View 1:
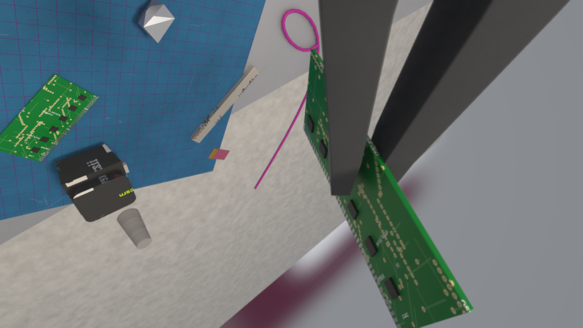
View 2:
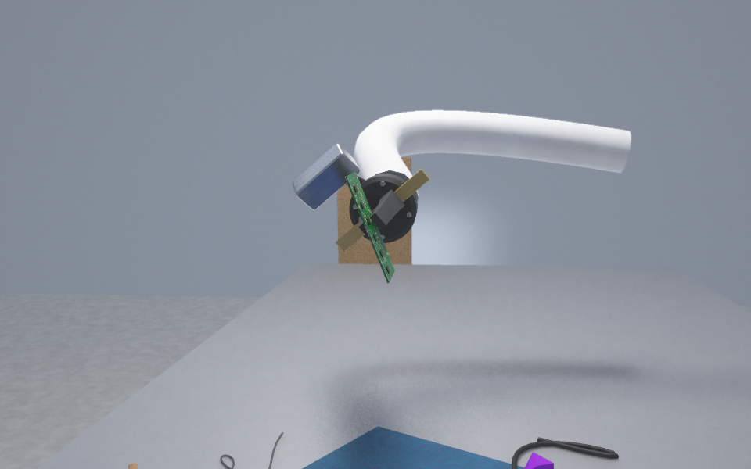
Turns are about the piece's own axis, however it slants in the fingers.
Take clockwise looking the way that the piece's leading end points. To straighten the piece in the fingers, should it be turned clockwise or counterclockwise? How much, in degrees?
clockwise, 19.1°
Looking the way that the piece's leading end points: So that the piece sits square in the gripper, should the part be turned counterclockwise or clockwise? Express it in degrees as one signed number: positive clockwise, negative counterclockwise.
19.1
